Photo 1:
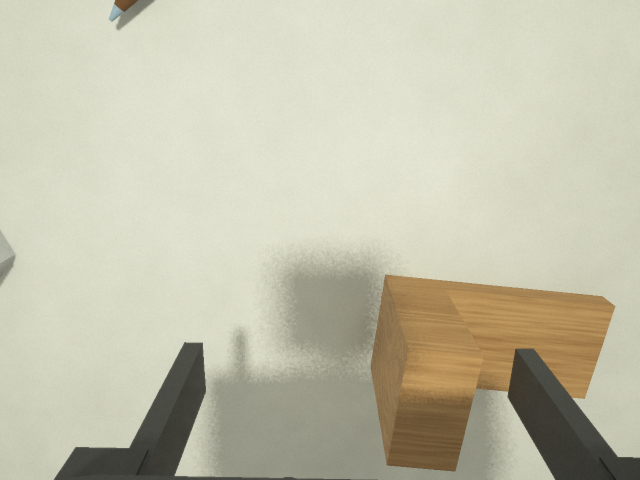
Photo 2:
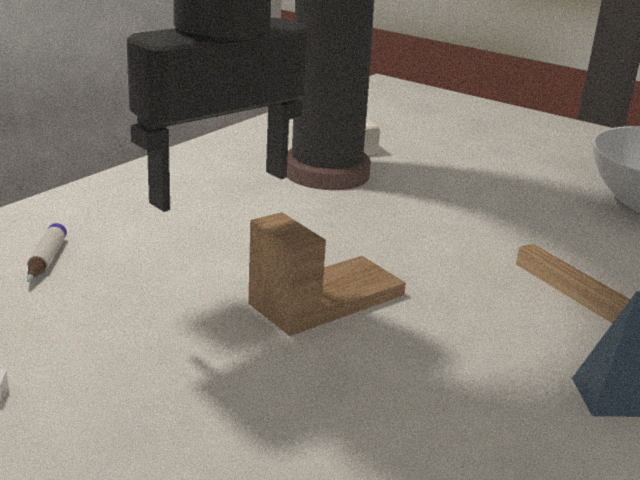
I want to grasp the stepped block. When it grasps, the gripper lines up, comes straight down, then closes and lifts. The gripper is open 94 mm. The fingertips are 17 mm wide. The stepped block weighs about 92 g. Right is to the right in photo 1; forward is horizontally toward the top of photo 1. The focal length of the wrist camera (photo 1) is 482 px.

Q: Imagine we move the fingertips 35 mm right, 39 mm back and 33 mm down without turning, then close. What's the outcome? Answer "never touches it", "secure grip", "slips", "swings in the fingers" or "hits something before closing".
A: secure grip

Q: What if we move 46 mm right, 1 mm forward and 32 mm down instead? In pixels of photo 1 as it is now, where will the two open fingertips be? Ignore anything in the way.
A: (348, 314) and (601, 319)

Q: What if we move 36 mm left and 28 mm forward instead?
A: (73, 282) and (396, 288)

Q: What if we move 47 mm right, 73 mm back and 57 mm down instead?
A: (344, 430) and (545, 433)

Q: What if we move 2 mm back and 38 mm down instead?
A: (228, 312) and (472, 317)
